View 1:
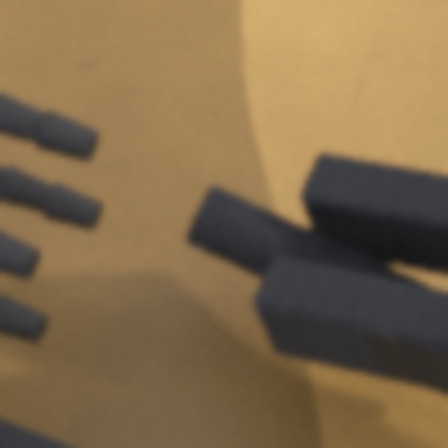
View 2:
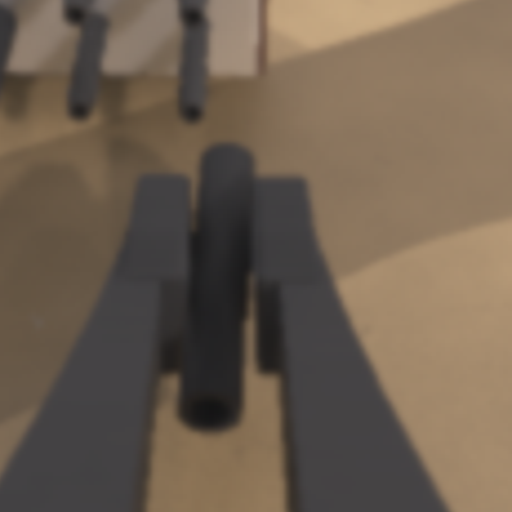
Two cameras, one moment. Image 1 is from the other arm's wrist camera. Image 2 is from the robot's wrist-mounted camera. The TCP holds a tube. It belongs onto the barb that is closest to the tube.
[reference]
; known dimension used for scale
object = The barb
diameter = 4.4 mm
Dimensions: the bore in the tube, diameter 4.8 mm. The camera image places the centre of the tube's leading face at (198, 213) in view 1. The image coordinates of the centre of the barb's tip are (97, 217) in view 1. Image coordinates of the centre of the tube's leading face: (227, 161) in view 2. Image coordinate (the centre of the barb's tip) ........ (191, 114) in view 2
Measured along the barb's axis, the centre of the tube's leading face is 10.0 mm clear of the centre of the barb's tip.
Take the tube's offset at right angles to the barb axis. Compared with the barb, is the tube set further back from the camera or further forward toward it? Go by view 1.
Further back

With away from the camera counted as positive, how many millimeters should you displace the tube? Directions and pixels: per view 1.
-3 mm

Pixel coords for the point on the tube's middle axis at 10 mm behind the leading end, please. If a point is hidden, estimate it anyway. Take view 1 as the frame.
(280, 251)

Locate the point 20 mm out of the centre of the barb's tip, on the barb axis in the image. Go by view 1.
(266, 278)

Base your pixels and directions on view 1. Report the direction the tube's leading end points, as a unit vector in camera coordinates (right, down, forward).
[-0.90, -0.43, 0.10]

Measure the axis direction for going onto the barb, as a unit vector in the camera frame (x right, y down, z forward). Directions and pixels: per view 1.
[-0.92, -0.35, 0.20]

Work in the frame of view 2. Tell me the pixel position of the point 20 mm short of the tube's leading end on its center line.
(219, 279)

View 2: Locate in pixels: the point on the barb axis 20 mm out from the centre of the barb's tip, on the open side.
(186, 206)

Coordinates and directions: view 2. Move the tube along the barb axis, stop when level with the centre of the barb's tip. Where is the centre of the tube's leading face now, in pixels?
(228, 117)

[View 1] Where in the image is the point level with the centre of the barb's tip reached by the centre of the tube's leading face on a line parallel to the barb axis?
(114, 183)
